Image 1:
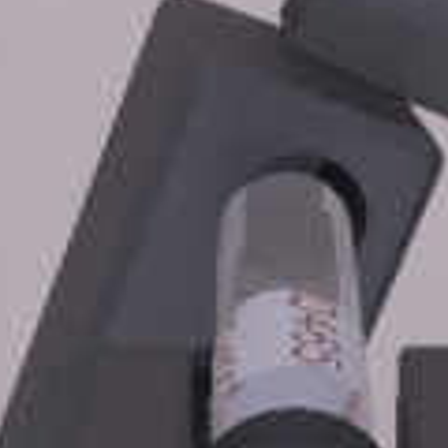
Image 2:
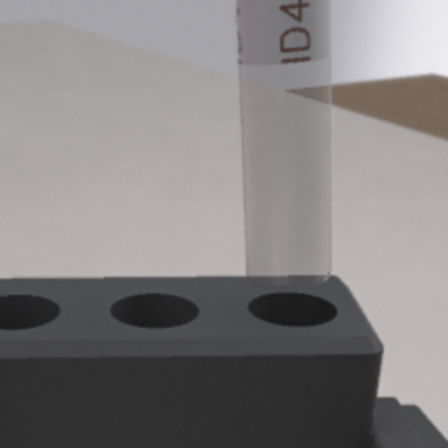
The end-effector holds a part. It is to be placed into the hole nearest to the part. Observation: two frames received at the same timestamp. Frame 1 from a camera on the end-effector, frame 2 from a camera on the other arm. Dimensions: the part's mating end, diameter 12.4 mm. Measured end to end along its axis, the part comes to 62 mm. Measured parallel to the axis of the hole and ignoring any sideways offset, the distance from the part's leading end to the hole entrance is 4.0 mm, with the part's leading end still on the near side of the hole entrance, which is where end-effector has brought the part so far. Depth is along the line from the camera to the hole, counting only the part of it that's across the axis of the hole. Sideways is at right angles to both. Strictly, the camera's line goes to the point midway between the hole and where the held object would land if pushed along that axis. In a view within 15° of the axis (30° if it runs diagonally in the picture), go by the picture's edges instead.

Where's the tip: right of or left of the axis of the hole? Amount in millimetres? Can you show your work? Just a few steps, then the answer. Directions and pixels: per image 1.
Tip at (285, 231), hole at (299, 219)
Gap along the axis ≈ 4.0 mm
Pushed straight in, it lands at (280, 218)
Its miss has a component of 17.6 px left
Scale that way ≈ 10.41 px/mm
Offset = 17.6 / 10.41 = 1.7 mm
=> 1.7 mm left
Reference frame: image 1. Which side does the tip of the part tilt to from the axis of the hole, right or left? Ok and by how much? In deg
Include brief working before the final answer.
Tip at (285, 231)
30 mm back along its center line: (289, 357)
If it were straight, that would be at (332, 341)
The difference has a component of 45.4 px left
At about 12.21 px/mm, that's 45.4 / 12.21 = 3.7 mm
Its back end leans asin(3.7 / 30) = 7° that way, so its tip points right
=> 7° right
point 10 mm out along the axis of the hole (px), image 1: (314, 251)
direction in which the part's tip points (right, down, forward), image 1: [0.02, -0.41, 0.91]
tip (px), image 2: (288, 279)
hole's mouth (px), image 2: (292, 308)
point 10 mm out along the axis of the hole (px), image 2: (298, 243)
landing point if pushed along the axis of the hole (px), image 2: (286, 304)
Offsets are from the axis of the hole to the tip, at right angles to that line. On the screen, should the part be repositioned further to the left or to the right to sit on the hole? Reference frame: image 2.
It should be repositioned further to the right.
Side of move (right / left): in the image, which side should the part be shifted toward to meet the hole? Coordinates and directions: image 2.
Right
